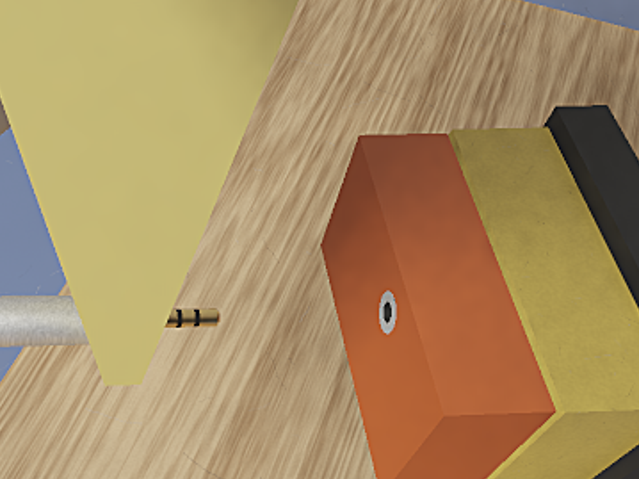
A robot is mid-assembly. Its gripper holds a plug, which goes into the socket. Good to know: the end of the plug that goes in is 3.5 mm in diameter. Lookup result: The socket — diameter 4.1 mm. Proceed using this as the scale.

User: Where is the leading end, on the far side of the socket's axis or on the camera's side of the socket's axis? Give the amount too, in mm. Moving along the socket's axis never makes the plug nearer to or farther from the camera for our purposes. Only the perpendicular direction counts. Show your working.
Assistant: Leading end at (217, 317), socket at (387, 312)
Gap along the axis ≈ 32.7 mm
Pushed straight in, it lands at (383, 312)
Its miss has a component of 4.3 px away from the camera
Scale that way ≈ 2.0 px/mm
Offset = 4.3 / 2.0 = 2.2 mm
=> far side, 2.2 mm
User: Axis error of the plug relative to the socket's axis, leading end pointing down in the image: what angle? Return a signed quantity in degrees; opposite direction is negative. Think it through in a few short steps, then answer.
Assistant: Leading end at (217, 317)
30 mm back along its center line: (64, 320)
If it were straight, that would be at (63, 322)
The difference has a component of 1.8 px up in the image
At about 5.34 px/mm, that's 1.8 / 5.34 = 0.3 mm
Its back end leans asin(0.3 / 30) = 1° that way, so its leading end points down in the image
=> 1
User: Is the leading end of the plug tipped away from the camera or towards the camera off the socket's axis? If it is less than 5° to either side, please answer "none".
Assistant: away
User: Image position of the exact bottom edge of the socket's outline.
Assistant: (387, 323)
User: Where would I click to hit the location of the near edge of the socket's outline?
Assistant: (391, 312)
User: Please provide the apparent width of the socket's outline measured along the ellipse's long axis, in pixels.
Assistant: 21 px
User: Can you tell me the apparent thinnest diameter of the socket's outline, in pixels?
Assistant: 8 px
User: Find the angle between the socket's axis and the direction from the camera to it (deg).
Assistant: 68°
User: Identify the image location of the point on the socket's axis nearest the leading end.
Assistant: (219, 317)
